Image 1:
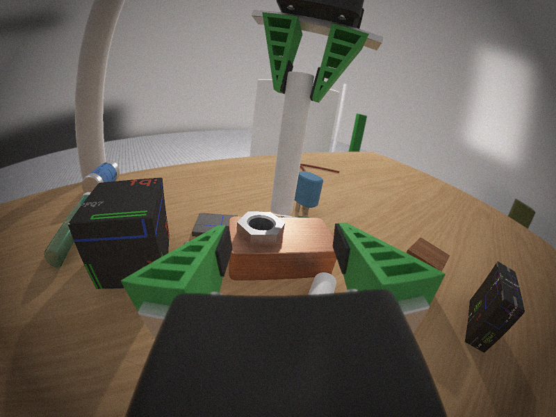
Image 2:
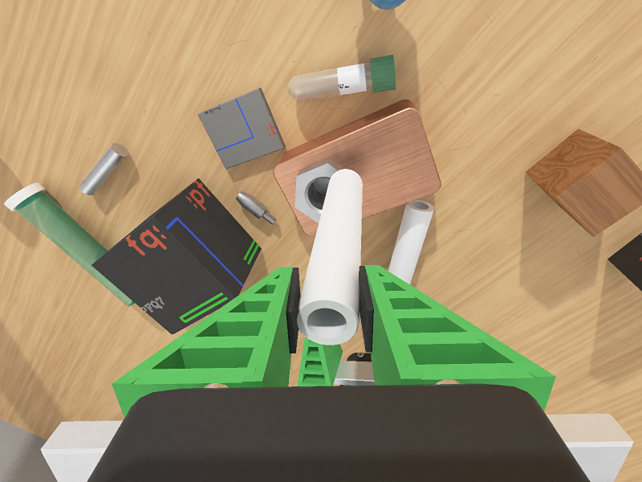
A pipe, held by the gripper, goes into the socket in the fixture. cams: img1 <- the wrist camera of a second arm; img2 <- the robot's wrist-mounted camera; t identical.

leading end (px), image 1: (281, 209)
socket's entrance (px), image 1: (261, 222)
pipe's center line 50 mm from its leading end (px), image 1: (290, 150)
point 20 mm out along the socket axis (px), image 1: (263, 200)
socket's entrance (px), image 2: (324, 195)
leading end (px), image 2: (345, 185)
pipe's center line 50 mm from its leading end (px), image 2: (339, 228)
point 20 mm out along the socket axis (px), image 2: (320, 210)
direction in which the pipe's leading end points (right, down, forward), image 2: [0.11, -0.51, 0.86]
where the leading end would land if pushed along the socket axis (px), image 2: (346, 179)
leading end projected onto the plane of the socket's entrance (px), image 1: (279, 219)

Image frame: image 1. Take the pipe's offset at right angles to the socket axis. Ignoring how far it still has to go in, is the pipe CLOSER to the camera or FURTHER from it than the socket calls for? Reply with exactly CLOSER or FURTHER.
FURTHER

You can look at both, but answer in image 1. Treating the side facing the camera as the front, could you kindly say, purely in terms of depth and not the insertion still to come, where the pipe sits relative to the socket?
Behind it

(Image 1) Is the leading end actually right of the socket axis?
yes
